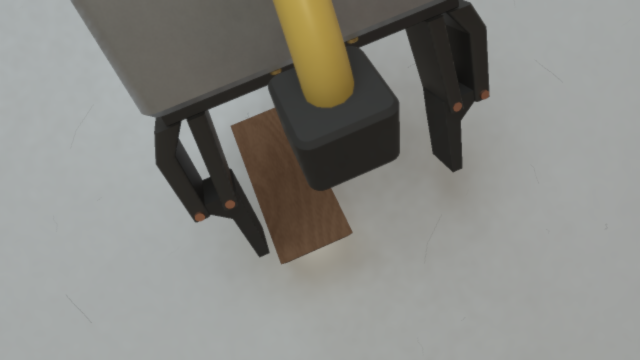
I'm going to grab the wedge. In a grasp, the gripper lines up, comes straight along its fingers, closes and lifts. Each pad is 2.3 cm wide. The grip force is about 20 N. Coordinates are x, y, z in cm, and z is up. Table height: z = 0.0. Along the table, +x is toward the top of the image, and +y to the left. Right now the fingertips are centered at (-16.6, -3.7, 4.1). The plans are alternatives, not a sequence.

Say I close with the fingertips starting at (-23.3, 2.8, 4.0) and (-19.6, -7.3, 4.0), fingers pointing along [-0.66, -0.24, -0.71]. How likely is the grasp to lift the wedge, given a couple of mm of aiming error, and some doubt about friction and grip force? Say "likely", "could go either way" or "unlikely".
unlikely

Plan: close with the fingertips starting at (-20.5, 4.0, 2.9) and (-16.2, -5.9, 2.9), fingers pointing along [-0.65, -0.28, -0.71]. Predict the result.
It's held firmly, and lifts cleanly.

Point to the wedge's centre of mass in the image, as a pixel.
(295, 196)

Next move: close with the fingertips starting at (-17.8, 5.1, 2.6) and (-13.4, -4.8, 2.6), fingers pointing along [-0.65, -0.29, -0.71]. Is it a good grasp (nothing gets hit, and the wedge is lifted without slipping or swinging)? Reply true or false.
true

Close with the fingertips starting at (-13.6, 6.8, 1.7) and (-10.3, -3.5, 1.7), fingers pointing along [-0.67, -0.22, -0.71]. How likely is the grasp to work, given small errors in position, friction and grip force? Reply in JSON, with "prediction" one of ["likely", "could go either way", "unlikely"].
{"prediction": "unlikely"}

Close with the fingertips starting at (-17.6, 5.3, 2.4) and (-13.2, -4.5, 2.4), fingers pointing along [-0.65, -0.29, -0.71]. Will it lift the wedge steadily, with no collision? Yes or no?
Yes

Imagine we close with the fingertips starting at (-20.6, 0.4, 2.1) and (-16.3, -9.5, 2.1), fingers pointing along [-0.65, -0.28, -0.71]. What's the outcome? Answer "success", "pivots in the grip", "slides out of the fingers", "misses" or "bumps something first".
success

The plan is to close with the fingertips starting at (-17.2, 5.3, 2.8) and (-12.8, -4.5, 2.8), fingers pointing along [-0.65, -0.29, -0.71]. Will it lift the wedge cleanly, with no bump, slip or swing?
No.

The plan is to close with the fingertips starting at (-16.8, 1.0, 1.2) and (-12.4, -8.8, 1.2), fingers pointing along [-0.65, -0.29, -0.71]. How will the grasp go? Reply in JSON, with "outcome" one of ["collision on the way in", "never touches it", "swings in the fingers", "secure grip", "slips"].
{"outcome": "collision on the way in"}
